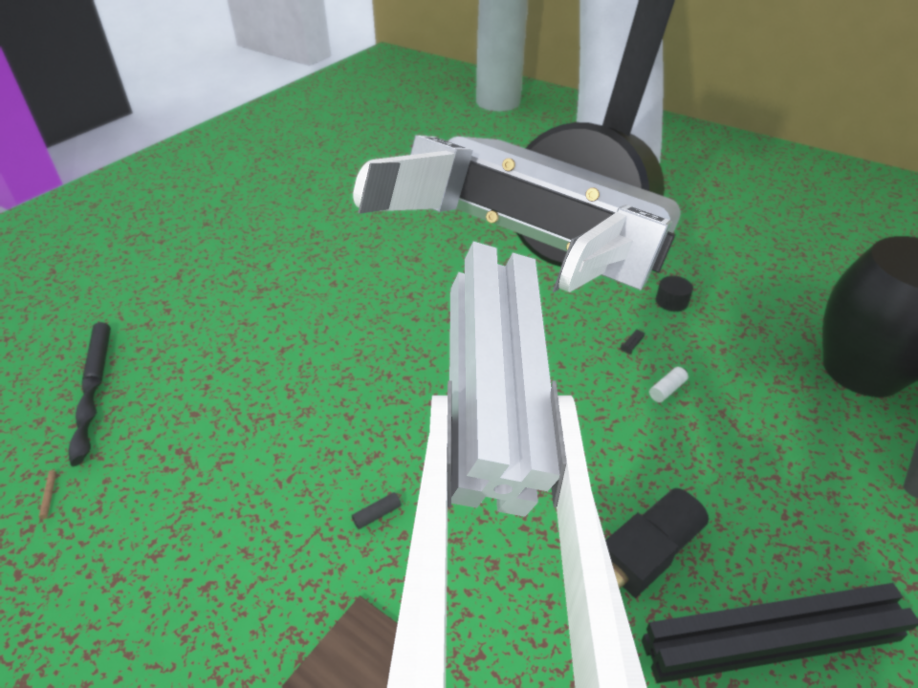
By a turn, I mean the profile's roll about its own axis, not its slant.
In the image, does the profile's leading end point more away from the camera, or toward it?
Away
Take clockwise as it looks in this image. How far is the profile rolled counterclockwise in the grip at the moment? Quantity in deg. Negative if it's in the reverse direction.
-20
